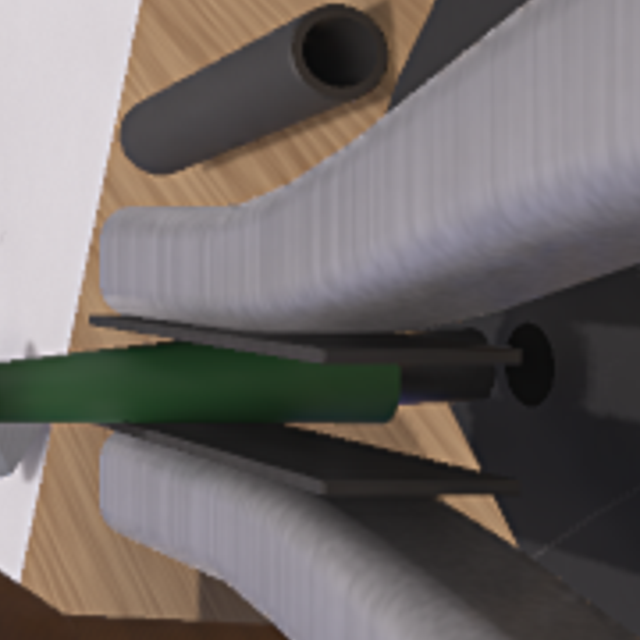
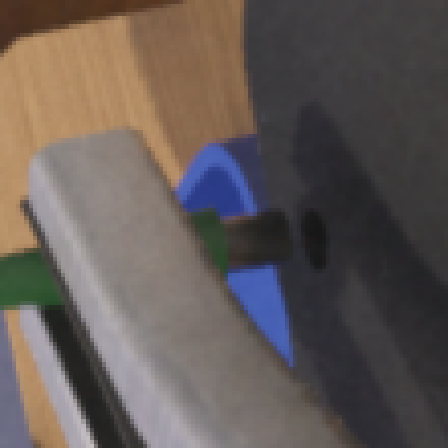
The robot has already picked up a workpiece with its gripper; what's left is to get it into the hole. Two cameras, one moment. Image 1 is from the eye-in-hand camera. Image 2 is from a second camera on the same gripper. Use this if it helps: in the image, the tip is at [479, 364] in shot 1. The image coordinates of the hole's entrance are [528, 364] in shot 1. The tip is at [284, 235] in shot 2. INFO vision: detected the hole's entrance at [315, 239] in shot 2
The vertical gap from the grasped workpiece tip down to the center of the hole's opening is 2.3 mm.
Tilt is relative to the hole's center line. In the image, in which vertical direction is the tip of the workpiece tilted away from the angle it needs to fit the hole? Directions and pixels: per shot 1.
Up
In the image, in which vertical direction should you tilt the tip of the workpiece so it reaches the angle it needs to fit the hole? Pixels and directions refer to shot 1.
Down
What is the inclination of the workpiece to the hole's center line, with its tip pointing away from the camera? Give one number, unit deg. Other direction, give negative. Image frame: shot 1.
-7
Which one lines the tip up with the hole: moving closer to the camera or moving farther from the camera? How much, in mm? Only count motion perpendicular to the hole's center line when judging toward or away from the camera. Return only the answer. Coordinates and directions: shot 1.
1.2 mm closer
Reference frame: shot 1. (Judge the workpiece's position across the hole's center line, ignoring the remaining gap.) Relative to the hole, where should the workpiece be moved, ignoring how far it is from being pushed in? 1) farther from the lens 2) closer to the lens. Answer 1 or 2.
2
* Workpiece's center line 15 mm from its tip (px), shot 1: [223, 379]
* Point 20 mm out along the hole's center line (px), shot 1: [196, 364]
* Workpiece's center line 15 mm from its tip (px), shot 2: [111, 265]
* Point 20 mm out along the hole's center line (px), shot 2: [90, 286]
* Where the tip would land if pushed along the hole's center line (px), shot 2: [309, 230]
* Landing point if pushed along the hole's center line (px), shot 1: [517, 364]
